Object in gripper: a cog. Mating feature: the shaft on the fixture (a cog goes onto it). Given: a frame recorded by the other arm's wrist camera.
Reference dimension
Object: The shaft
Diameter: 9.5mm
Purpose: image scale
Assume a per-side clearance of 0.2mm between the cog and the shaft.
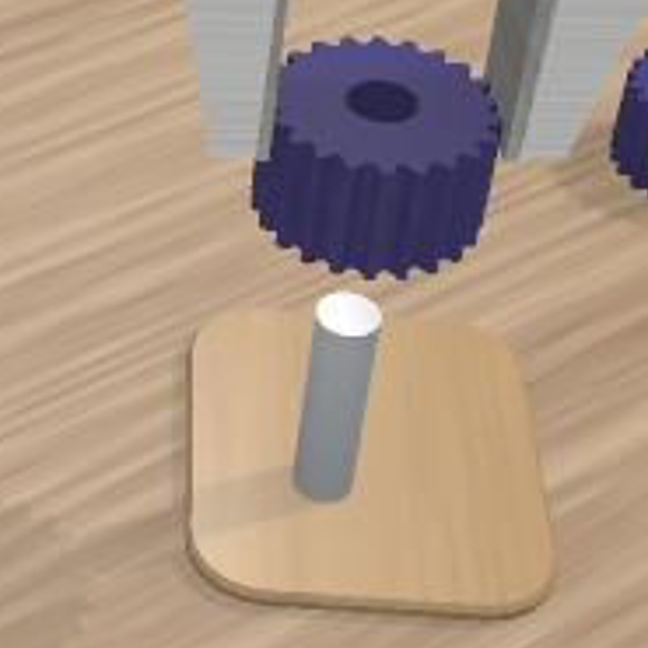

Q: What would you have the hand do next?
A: It's lined up and straight, so push it straight on.
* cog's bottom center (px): (365, 206)
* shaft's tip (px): (348, 314)
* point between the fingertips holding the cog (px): (377, 127)
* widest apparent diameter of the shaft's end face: 66 px
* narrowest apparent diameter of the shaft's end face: 42 px
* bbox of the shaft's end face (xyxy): [316, 292, 381, 336]
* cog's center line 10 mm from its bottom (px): (374, 148)
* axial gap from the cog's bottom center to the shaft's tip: 19.9 mm
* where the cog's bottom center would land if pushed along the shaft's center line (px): (348, 313)
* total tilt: 0°
